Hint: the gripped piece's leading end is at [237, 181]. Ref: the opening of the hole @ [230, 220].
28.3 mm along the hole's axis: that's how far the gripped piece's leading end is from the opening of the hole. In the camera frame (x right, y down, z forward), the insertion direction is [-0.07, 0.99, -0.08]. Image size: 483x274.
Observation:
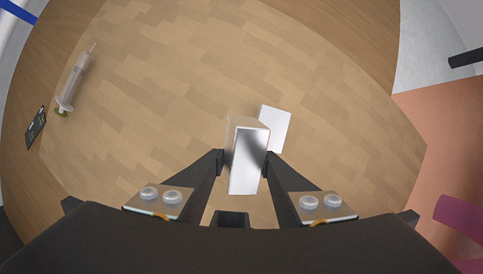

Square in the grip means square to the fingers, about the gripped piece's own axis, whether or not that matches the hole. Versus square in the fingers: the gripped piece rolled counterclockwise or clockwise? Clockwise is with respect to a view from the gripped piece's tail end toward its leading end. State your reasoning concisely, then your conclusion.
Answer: Across its leading end, its midline runs from [224, 181] to [250, 181]
Square in the fingers, that would run from [224, 179] to [251, 183]
So it's rolled about 13° counterclockwise
Answer: counterclockwise
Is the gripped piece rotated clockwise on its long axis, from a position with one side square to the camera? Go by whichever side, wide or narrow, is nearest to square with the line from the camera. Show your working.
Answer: Across its leading end, its midline runs from [224, 181] to [250, 181]
Square to the camera, that would run from [224, 179] to [251, 183]
So it's rolled about 16° counterclockwise
Answer: no
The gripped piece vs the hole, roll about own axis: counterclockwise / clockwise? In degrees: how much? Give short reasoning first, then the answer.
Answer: Across its leading end, its midline runs from [224, 181] to [250, 181]
Matched to the hole, that would run from [224, 179] to [251, 183]
So it's rolled about 14° counterclockwise
Answer: 14° counterclockwise
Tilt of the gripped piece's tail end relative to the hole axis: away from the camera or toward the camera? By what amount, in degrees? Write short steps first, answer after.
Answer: If it were straight, the gripped piece would be seen about 79° from end-on
It's seen about 59° from end-on
Its tail end leans 79 - 59 = 20° toward the camera, so its leading end points away from the camera
Answer: 20° toward
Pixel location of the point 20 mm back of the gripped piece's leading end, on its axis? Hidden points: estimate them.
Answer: [242, 154]
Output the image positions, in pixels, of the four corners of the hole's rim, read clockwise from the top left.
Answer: [218, 211], [244, 213], [246, 231], [212, 228]
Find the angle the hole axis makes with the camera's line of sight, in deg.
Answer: 67
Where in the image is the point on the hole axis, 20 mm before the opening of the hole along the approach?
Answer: [232, 193]
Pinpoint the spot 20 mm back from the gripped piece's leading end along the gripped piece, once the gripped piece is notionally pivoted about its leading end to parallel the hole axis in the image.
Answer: [240, 152]
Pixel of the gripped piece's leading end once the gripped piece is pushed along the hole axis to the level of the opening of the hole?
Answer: [235, 220]
